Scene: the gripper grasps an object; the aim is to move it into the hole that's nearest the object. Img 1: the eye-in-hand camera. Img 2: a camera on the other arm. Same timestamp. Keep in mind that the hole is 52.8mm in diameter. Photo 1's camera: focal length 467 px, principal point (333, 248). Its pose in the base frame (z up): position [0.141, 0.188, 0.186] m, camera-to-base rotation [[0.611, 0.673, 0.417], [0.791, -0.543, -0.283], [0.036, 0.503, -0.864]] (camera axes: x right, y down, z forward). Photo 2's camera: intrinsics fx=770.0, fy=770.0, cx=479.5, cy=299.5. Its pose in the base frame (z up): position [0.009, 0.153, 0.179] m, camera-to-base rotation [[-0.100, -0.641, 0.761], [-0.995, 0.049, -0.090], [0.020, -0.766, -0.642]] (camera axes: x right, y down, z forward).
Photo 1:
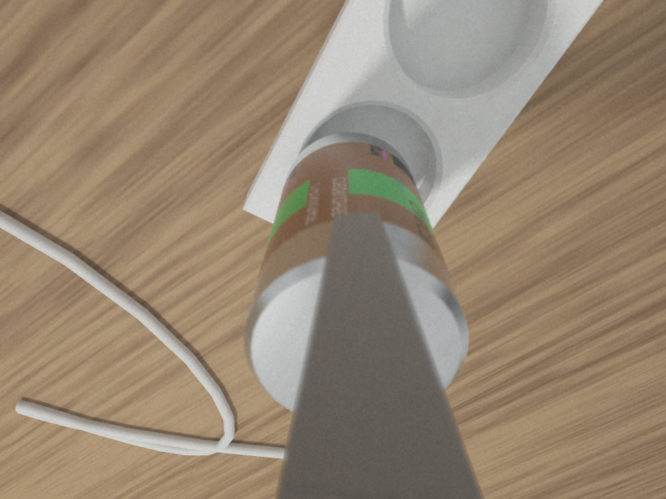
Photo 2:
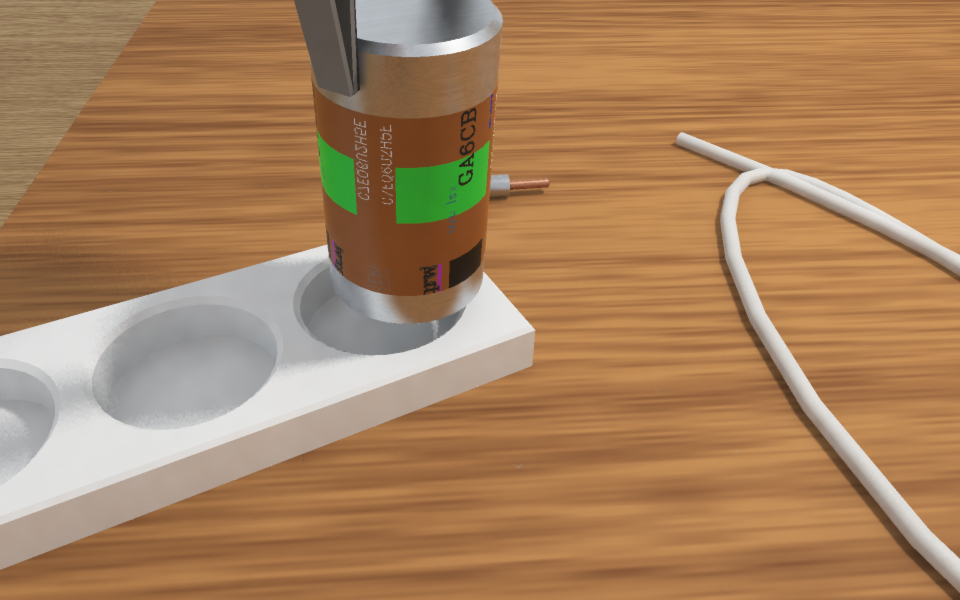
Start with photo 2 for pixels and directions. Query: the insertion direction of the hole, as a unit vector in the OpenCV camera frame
[-0.02, 0.77, 0.64]
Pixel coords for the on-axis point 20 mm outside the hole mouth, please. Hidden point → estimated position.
(377, 245)
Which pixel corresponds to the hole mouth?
(381, 294)
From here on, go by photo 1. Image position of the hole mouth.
(369, 175)
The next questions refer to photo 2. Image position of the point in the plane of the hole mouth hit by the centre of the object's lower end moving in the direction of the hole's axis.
(408, 297)
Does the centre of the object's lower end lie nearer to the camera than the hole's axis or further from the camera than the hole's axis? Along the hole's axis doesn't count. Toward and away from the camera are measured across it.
Nearer
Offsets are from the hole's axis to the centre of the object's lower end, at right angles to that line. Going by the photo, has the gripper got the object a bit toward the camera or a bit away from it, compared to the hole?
A bit toward the camera, 2.2 mm.
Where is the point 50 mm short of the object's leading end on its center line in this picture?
(406, 137)
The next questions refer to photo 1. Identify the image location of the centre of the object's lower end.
(349, 194)
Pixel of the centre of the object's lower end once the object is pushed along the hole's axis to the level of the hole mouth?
(347, 185)
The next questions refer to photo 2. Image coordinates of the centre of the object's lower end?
(407, 276)
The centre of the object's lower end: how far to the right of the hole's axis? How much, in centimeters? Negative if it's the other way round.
0.89
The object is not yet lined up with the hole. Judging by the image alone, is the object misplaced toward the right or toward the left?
Toward the right
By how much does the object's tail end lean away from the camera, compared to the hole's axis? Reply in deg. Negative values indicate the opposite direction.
-2
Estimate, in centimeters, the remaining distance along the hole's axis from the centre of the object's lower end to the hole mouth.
0.88 cm
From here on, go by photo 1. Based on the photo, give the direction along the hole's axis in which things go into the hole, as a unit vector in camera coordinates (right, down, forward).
[-0.04, -0.50, 0.86]
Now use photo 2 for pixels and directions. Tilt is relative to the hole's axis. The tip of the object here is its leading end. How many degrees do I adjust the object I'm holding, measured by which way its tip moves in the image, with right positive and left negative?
2°
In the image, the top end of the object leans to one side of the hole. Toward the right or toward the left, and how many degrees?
Toward the right, 2°
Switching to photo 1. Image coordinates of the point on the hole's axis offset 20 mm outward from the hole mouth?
(375, 197)
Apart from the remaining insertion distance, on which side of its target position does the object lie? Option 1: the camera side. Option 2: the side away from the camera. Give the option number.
2
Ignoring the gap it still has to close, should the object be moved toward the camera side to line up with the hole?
Yes
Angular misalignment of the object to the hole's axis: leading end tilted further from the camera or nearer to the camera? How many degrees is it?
Further, 1°
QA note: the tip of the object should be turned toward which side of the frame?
Left
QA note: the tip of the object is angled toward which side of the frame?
Right
